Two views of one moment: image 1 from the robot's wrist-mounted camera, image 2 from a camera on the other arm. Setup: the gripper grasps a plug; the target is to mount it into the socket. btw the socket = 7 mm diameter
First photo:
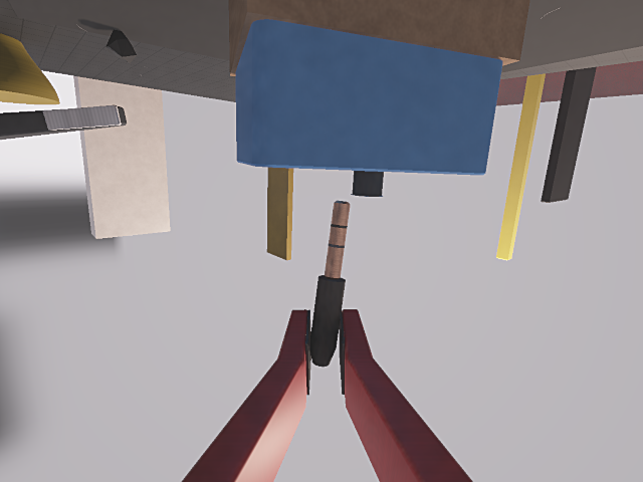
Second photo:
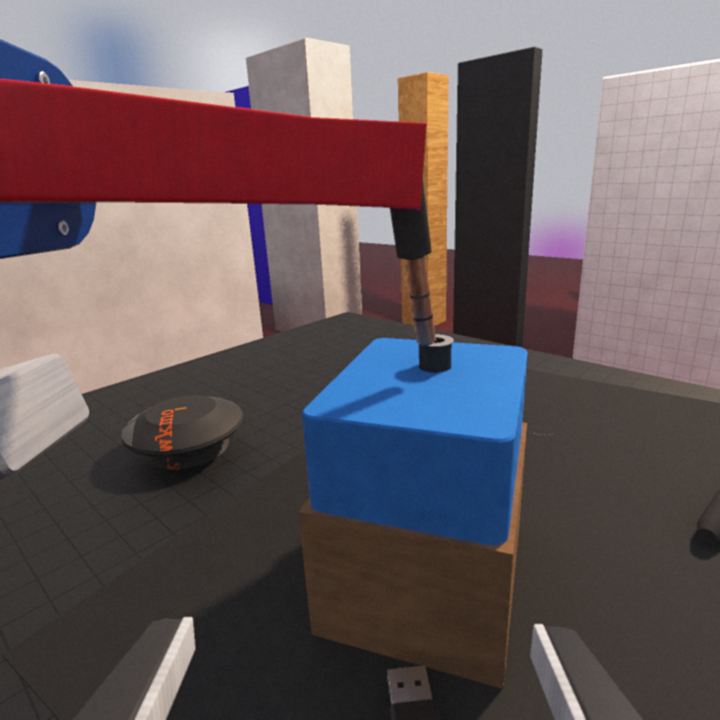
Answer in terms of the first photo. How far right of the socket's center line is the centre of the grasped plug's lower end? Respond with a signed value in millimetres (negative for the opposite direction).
-9.2
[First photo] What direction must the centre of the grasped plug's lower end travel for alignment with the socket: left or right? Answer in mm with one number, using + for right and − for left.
+9.2
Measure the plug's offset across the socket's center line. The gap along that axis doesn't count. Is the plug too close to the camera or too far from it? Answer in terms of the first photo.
Too close
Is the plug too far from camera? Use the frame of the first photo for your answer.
No
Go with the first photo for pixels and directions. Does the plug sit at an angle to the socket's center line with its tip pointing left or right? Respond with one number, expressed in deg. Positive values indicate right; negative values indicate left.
+3.9
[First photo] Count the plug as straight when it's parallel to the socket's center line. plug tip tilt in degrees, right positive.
3.9
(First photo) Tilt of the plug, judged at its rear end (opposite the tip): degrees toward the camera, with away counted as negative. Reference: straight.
8.0°
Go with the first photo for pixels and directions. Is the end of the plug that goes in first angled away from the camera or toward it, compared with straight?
away
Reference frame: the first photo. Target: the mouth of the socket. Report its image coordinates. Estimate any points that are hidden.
(366, 195)
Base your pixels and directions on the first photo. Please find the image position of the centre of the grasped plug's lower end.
(342, 201)
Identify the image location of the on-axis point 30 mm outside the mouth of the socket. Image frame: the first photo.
(361, 268)
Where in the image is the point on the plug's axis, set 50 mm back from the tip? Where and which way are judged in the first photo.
(325, 328)
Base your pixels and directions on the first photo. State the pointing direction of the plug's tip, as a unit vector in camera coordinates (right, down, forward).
[0.13, -0.99, -0.10]
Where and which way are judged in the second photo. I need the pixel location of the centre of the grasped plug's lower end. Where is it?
(426, 343)
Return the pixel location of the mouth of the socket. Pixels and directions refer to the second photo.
(435, 340)
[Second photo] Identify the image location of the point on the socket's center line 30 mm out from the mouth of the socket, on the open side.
(435, 253)
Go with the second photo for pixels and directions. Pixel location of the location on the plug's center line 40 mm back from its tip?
(409, 221)
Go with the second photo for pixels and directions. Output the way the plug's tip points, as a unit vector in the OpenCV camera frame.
[0.18, 0.89, 0.42]
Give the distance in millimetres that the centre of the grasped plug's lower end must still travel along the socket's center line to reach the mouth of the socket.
2.4 mm
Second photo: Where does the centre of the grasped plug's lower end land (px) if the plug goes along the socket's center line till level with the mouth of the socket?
(426, 349)
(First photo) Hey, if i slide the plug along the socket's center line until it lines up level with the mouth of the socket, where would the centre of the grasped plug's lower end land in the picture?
(342, 194)
